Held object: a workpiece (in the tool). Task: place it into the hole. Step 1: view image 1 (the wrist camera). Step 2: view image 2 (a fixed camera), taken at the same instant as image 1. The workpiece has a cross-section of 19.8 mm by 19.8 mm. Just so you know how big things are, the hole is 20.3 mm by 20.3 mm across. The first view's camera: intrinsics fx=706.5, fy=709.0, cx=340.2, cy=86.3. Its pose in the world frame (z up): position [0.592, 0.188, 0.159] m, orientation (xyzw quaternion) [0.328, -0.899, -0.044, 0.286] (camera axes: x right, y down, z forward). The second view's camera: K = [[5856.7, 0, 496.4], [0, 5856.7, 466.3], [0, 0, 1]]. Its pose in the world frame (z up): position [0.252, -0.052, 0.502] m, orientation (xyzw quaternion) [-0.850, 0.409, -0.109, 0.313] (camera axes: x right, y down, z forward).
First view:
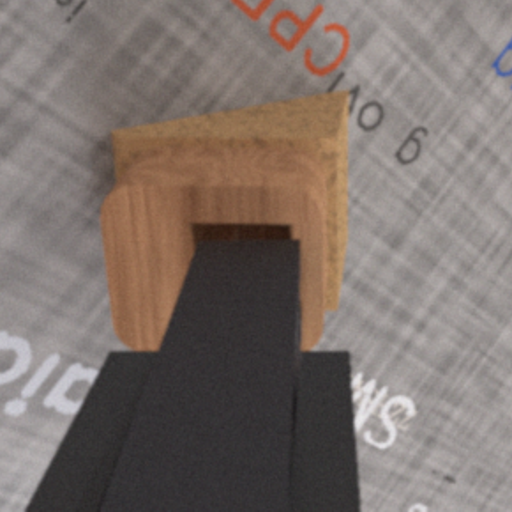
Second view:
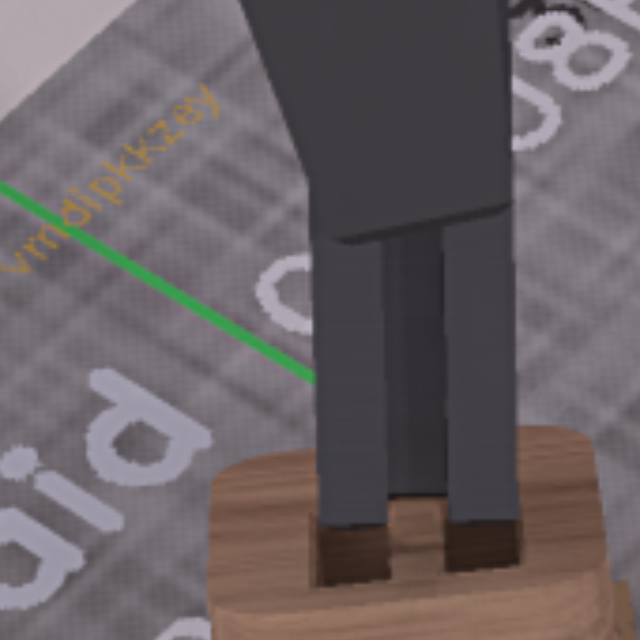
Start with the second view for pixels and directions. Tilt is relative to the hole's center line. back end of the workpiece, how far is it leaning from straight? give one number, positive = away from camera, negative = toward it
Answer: -3°
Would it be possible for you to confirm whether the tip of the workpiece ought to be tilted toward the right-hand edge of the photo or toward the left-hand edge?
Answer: It ought to be tilted toward the right-hand edge.
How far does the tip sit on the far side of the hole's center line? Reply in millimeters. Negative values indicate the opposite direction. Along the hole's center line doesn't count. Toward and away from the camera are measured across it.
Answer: -2.7
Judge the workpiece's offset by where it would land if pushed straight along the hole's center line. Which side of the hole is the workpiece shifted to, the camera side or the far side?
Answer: The camera side, 2.7 mm.
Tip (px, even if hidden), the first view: (251, 283)
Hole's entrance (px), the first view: (242, 270)
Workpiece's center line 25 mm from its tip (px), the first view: (238, 359)
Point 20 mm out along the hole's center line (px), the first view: (225, 331)
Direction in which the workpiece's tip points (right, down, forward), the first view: [-0.04, -0.22, 0.97]
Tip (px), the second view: (416, 491)
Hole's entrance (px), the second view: (415, 537)
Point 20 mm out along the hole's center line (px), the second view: (394, 352)
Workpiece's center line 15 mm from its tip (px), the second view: (413, 354)
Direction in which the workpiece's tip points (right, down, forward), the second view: [0.02, 0.91, 0.41]
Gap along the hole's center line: 5.9 mm
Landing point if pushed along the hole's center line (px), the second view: (423, 546)
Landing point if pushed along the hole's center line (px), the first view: (255, 267)
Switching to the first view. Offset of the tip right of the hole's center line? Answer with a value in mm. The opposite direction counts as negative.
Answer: 2.5
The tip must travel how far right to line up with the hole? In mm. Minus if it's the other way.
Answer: -2.5
